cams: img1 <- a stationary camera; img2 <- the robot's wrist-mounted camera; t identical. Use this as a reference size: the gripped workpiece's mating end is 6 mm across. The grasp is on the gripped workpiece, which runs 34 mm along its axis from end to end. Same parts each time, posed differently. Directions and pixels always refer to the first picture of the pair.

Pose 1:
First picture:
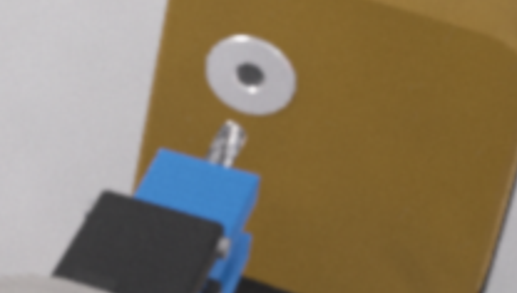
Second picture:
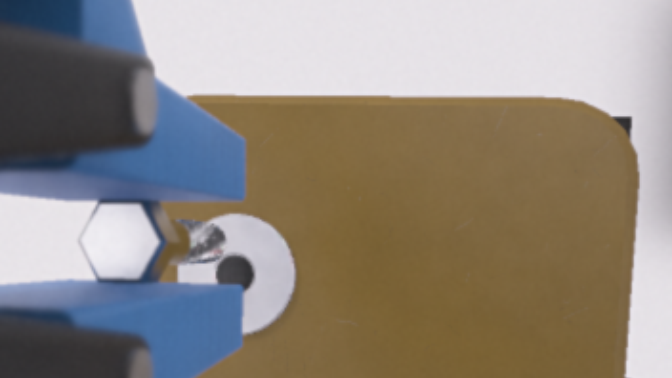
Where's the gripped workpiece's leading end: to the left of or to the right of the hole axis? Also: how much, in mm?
3 mm right

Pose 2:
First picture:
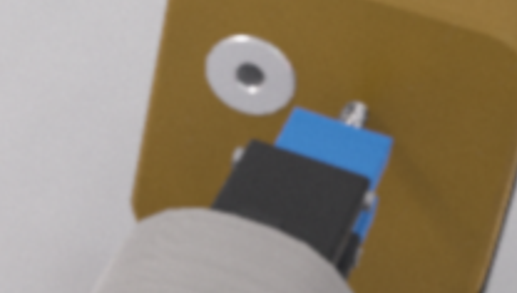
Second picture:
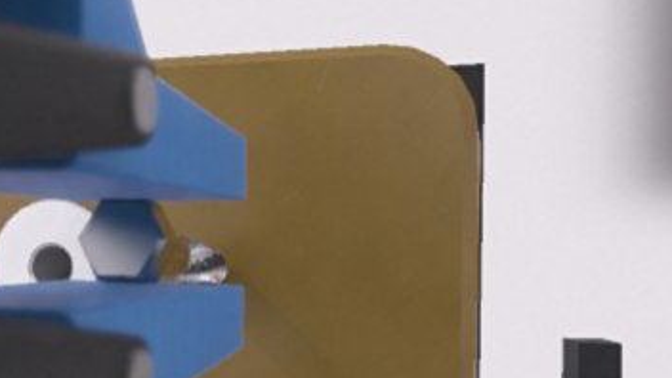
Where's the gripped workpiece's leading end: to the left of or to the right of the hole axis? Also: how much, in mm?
25 mm right

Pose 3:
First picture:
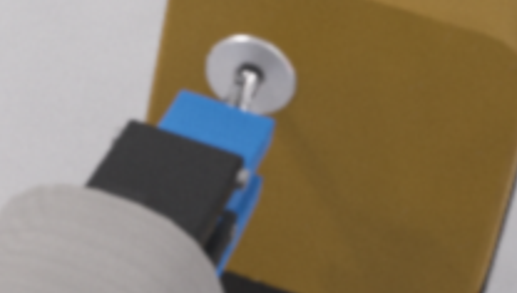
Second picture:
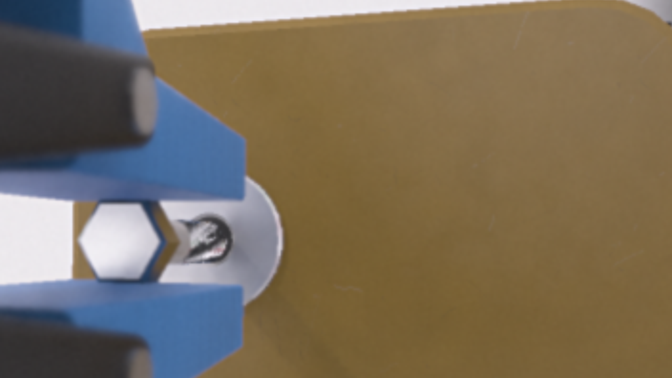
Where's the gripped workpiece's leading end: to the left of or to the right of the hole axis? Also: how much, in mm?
0 mm

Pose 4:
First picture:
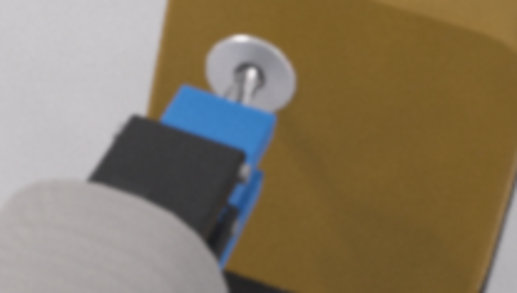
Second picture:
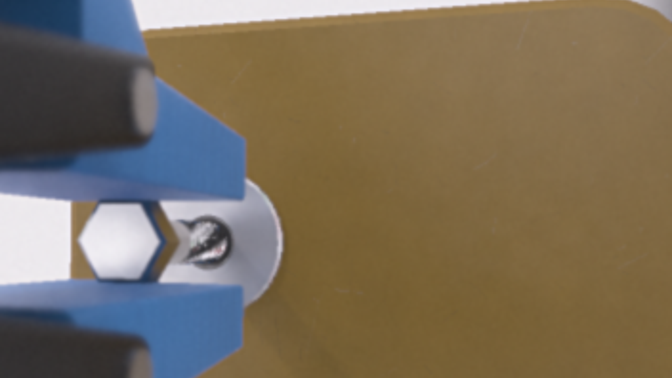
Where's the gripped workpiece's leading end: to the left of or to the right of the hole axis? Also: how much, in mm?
0 mm

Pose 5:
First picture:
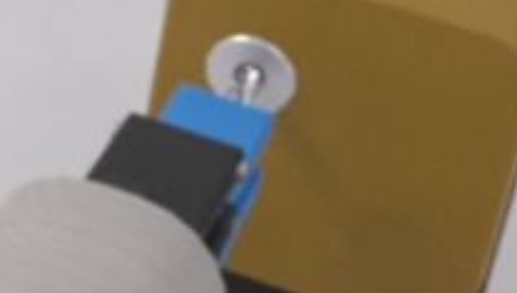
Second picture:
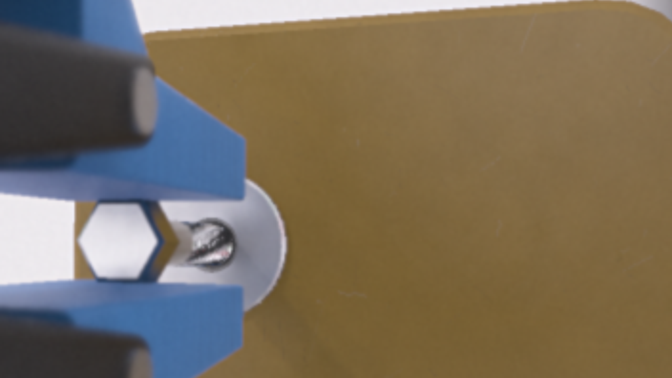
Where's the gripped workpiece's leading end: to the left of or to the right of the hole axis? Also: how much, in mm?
0 mm
